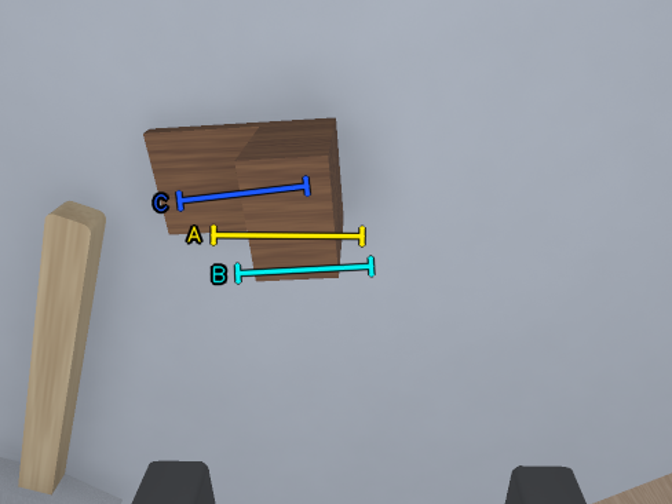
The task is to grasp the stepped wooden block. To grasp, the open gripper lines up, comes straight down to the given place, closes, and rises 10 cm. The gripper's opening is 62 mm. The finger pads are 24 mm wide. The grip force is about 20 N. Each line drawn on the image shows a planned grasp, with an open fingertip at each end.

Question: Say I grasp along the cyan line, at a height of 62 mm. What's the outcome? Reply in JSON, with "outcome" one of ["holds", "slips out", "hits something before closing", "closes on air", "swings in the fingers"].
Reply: {"outcome": "holds"}
